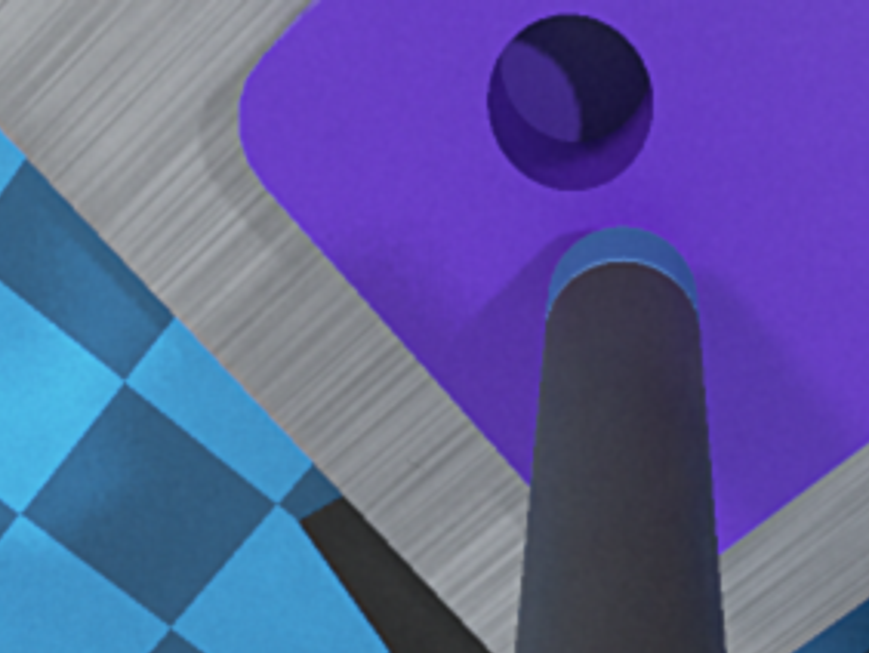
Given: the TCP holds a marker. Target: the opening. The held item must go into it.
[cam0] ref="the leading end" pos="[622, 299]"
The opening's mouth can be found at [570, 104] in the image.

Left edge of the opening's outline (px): [487, 104]
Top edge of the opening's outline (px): [568, 13]
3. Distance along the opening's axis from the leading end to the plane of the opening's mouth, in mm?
Unclear from nearly end-on: probably 0 to 17 mm. A side view would help.
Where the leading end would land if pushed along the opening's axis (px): [623, 276]
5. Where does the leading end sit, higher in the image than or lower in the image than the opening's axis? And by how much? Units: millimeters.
Lower, 18.7 mm
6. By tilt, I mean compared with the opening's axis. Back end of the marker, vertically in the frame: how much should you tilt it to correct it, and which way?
4°, up
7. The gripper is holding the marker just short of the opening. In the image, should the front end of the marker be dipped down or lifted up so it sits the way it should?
down
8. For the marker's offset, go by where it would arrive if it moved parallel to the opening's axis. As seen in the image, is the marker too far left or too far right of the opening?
Too far right
